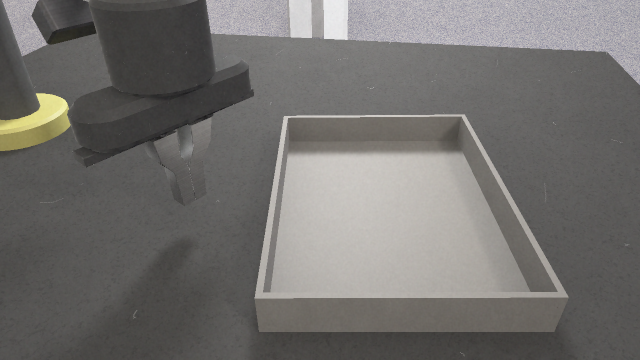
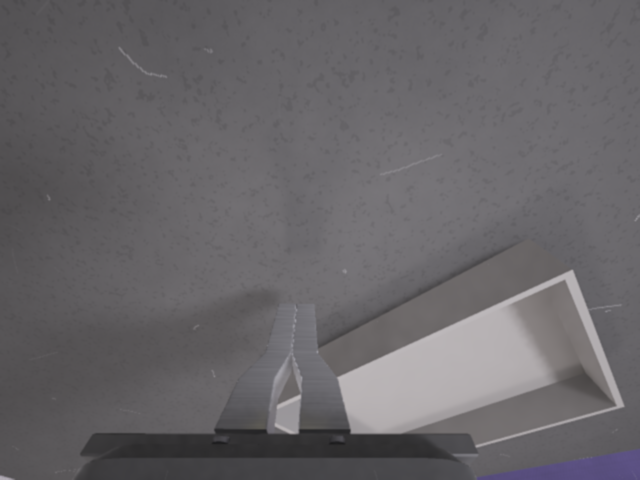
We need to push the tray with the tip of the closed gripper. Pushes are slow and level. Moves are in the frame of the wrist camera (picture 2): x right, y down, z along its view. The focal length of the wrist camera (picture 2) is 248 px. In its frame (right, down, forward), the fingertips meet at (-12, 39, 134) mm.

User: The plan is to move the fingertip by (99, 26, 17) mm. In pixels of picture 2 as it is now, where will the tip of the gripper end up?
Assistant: (462, 347)

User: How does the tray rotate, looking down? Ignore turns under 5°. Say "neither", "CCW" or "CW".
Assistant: CW
